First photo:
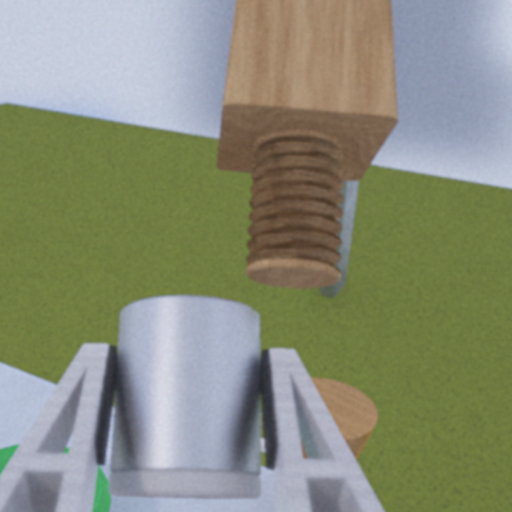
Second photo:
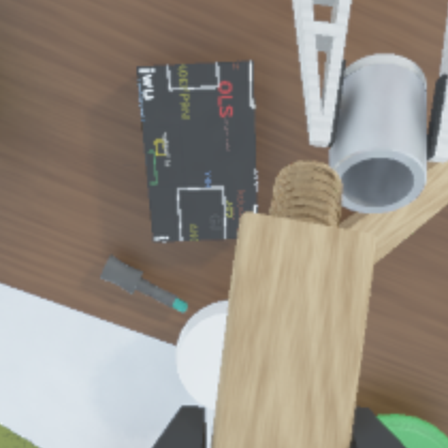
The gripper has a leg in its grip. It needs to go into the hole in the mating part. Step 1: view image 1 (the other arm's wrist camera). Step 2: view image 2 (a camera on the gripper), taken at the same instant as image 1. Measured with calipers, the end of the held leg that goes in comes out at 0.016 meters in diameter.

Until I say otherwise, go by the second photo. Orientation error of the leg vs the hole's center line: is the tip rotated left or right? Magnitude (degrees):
right, 2 degrees
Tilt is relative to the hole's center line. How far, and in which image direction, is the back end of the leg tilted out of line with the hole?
2° to the left
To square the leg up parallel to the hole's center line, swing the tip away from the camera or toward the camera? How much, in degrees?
toward, 6 degrees
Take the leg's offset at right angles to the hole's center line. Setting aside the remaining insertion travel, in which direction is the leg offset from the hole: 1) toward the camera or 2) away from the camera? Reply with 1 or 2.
1
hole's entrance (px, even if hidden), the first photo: (190, 315)
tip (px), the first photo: (292, 278)
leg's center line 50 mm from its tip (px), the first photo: (304, 14)
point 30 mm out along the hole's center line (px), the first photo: (194, 154)
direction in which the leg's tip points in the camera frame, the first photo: [-0.08, 0.95, -0.29]
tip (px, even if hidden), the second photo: (308, 185)
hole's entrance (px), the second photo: (376, 183)
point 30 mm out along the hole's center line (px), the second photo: (373, 294)
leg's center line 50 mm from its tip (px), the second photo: (284, 373)
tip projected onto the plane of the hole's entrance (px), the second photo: (310, 164)
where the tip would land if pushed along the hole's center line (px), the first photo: (293, 312)
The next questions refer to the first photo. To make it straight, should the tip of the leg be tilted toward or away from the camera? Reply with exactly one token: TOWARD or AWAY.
TOWARD
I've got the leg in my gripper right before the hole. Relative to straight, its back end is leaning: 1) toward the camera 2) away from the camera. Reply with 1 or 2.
1
